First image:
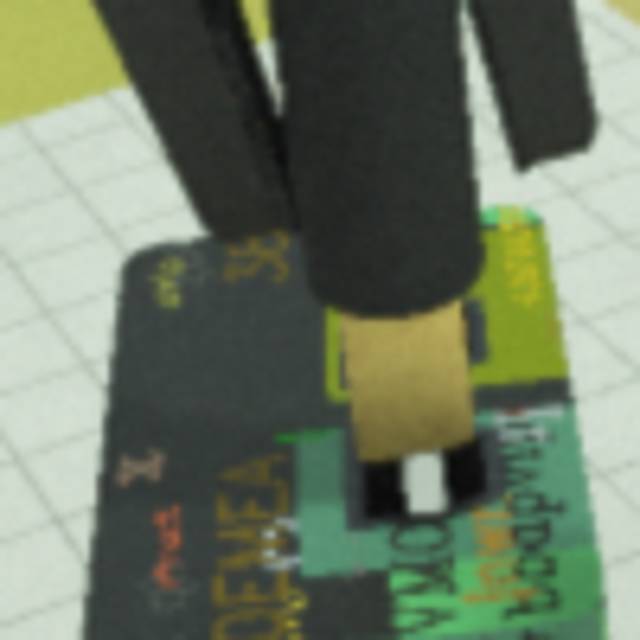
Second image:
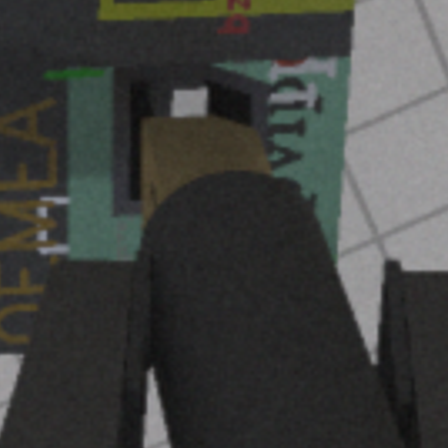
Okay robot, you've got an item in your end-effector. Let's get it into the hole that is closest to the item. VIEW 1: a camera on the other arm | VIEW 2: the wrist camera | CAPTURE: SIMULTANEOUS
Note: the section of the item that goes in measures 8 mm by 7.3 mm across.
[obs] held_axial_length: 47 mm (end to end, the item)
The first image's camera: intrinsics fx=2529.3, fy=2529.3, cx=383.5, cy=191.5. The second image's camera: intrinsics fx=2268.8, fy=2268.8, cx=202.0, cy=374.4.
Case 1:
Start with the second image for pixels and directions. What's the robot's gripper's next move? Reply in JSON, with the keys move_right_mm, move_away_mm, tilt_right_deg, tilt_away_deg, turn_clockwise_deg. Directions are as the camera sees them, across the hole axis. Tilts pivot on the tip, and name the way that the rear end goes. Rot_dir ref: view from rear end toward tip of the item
{"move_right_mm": 0.1, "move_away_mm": 0.0, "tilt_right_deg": 0, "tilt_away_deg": 0, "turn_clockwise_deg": 0}
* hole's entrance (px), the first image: (422, 470)
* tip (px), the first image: (415, 420)
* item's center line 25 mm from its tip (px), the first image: (372, 74)
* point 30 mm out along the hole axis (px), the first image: (372, 58)
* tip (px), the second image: (198, 169)
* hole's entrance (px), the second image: (190, 139)
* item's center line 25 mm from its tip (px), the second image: (265, 391)
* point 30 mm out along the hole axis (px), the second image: (270, 399)
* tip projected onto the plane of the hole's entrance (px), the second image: (189, 139)
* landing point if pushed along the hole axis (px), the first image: (421, 471)
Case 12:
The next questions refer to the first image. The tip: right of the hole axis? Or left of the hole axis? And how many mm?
left, 0.1 mm
